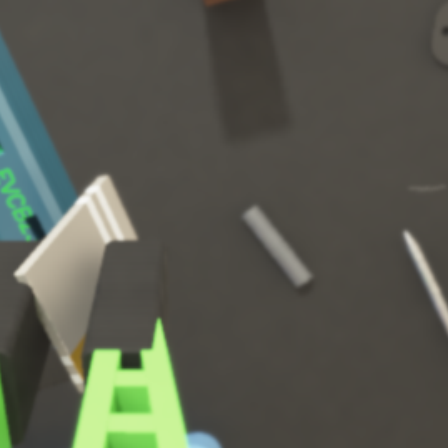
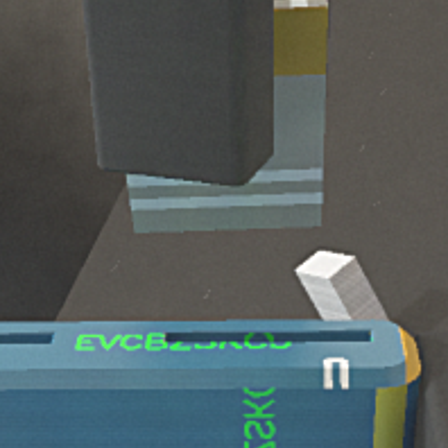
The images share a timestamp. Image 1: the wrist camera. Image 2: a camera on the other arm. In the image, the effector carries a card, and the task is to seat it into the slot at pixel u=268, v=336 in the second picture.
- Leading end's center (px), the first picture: x=129, y=232
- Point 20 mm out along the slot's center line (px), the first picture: x=40, y=322
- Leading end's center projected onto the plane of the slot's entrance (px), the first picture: x=132, y=218
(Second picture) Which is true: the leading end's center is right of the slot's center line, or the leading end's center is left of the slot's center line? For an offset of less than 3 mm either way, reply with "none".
Left
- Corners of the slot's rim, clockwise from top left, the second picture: x=166, y=331, x=370, y=330, x=372, y=340, x=164, y=342
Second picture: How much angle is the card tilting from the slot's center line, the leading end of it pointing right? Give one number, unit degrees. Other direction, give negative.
1.1
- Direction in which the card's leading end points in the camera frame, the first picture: [0.35, -0.59, 0.73]
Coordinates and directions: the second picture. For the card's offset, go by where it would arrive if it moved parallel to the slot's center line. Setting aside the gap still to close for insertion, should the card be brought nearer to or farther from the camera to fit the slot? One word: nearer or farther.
nearer
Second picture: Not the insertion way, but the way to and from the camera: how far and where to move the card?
19 mm closer to the camera
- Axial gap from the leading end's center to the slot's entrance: 6 mm
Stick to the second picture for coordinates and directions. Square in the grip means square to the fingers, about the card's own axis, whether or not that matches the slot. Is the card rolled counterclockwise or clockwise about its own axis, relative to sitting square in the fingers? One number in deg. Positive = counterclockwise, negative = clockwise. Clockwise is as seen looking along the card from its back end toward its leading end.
21.4
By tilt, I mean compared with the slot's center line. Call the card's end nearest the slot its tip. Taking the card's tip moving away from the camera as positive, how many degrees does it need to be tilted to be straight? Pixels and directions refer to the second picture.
-19.2°
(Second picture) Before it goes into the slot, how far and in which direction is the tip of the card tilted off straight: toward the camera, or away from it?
19.2° away from the camera
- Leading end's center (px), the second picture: x=227, y=225
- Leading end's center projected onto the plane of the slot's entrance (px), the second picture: x=228, y=266
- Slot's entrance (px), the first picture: x=56, y=268
